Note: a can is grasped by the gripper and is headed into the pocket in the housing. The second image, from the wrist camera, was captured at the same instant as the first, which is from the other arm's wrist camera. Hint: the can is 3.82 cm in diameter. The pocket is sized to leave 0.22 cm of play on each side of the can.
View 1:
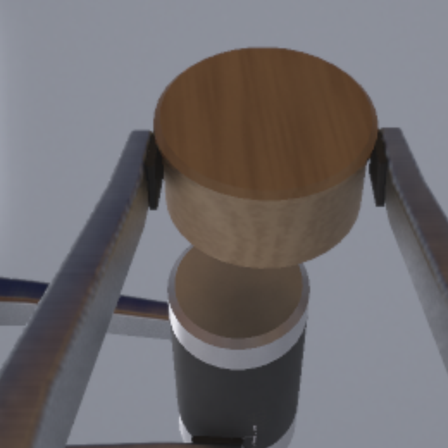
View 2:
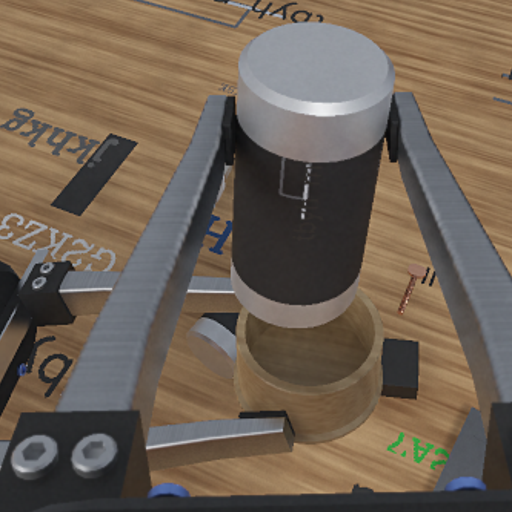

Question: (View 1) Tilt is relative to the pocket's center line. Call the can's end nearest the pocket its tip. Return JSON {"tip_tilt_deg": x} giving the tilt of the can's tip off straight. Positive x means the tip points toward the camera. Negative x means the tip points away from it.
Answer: {"tip_tilt_deg": 3.3}
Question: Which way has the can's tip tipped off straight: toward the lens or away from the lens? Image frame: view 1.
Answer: Toward the lens, by 3.3°.
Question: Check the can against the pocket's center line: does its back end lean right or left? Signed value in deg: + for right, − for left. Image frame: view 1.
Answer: 0.0
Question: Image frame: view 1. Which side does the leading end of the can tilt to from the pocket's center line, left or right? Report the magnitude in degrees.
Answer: 0.0°
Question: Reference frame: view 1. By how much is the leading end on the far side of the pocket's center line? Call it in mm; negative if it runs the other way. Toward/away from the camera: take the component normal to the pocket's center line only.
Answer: -4.8
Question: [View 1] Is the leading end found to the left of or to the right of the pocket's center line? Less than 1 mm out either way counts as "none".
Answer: Left
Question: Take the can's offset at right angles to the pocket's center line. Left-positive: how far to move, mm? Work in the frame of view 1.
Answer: -5.9 mm
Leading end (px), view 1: [238, 281]
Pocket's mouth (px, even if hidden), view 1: [263, 191]
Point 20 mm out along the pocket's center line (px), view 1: [261, 243]
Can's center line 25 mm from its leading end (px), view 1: [238, 331]
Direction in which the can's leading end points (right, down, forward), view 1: [0.04, -0.70, -0.72]
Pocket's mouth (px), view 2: [310, 328]
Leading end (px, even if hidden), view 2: [294, 279]
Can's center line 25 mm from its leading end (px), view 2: [300, 221]
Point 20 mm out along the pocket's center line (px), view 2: [311, 288]
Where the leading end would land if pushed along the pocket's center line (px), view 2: [293, 341]
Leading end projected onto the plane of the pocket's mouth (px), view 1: [239, 205]
